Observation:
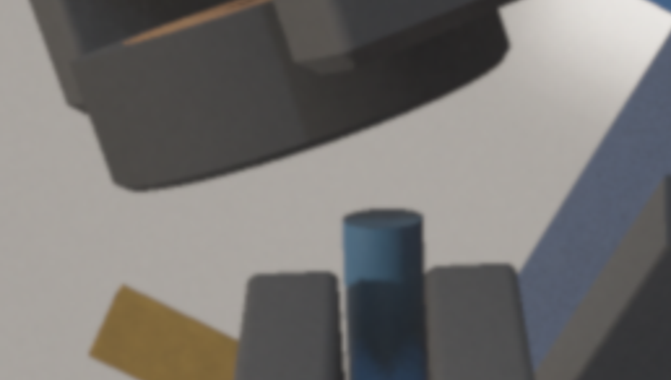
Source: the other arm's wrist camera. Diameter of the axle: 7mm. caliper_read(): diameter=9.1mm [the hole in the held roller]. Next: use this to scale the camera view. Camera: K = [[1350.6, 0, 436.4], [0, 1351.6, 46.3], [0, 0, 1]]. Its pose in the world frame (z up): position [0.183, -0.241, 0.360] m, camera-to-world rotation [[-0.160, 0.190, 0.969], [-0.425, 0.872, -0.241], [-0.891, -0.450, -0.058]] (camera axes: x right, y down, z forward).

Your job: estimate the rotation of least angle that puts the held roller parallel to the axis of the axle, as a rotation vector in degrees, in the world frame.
[15, -6, -1]
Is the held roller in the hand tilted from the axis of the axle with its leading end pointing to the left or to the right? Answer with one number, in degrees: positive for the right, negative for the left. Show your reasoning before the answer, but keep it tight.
Leading end at (316, 117)
10 mm back along its center line: (279, 10)
If it were straight, that would be at (312, 4)
The difference has a component of 32.8 px to the left
At about 11.48 px/mm, that's 32.8 / 11.48 = 2.9 mm
Its rear end leans asin(2.9 / 10) = 17° that way, so its leading end points to the right
Answer: 17
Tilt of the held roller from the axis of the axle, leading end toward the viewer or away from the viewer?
toward
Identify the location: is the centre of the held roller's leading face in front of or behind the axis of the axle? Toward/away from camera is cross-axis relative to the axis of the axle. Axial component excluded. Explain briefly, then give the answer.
Leading end at (316, 117), axle at (382, 217)
Gap along the axis ≈ 7.7 mm
Pushed straight on, it lands at (319, 203)
Its miss has a component of 17.6 px away from the viewer
Scale that way ≈ 2.83 px/mm
Offset = 17.6 / 2.83 = 6.2 mm
Answer: behind
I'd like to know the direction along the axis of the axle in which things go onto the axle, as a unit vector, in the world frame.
[0.31, 0.82, -0.48]
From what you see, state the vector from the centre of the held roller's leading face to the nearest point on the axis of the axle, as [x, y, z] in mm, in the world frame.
[-6.4, -0.6, -5.1]
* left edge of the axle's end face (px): (341, 219)
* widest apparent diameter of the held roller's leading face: 418 px
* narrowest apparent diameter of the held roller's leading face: 53 px
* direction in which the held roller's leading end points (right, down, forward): [0.31, 0.94, 0.11]
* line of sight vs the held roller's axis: 83°
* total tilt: 17°
